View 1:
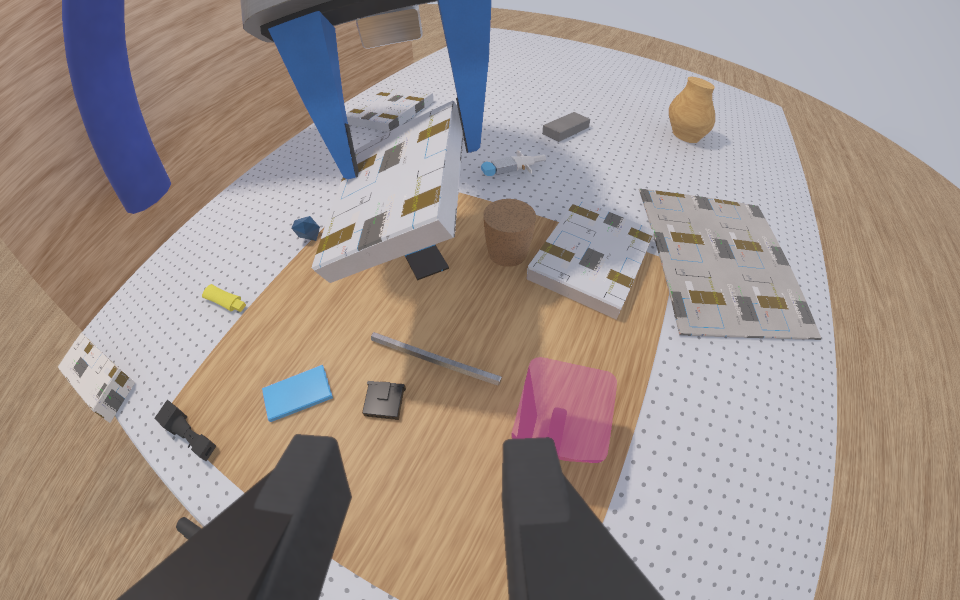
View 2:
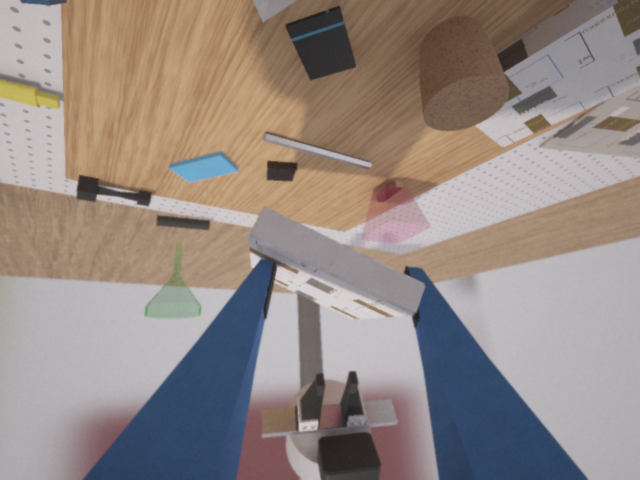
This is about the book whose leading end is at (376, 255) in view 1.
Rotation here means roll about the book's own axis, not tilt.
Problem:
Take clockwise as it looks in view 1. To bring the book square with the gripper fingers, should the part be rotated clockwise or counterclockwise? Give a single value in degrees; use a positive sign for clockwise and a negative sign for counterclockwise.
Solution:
21

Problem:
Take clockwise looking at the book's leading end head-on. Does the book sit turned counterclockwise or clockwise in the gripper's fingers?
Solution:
counterclockwise
